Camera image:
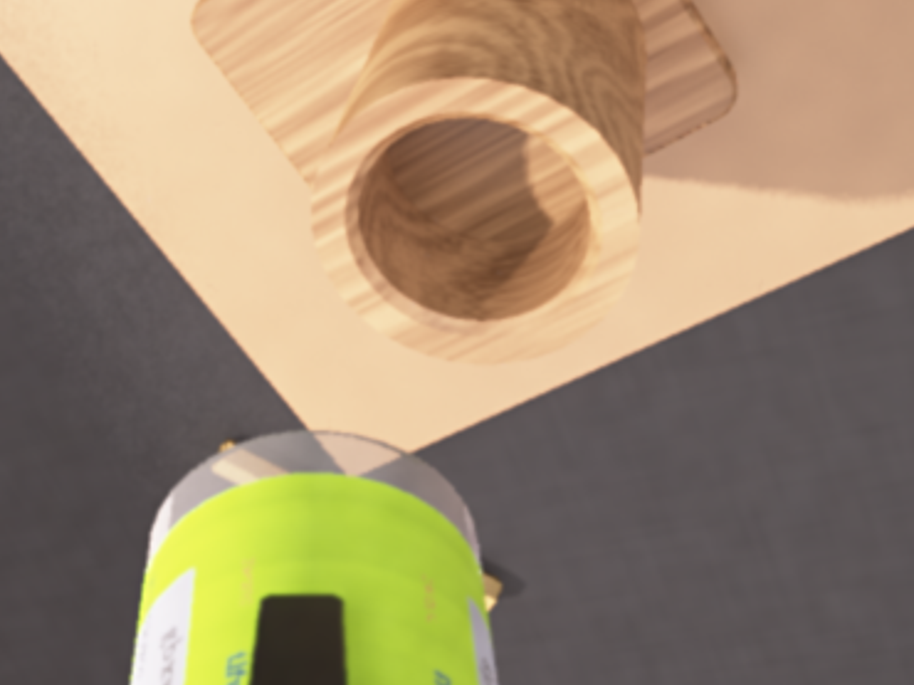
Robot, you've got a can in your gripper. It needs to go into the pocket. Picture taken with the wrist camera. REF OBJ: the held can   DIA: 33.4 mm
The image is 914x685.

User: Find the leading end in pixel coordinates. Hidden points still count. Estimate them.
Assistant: (314,545)
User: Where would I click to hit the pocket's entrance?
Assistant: (471,229)
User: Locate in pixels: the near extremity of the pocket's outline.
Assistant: (500,127)
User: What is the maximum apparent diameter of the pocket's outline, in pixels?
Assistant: 235 px
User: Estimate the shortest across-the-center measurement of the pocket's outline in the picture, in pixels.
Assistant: 201 px
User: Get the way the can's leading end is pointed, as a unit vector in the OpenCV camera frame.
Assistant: [-0.01, -0.51, 0.86]
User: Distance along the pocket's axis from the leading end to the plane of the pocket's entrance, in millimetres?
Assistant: 75.0 mm
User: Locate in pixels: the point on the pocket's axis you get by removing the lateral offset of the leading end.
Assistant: (386,588)
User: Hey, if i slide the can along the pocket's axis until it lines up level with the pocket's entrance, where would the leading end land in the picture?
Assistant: (420,196)
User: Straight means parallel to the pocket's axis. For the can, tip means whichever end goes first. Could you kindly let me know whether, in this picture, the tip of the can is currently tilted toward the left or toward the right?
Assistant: The tip is tilted toward the left.
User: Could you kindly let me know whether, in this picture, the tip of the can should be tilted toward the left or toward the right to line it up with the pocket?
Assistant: The tip should be tilted toward the right.
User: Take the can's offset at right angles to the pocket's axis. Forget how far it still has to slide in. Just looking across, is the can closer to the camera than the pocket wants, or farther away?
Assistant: closer
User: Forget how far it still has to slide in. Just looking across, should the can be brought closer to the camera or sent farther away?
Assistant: farther away
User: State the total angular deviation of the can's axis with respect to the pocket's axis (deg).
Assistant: 12.1 deg
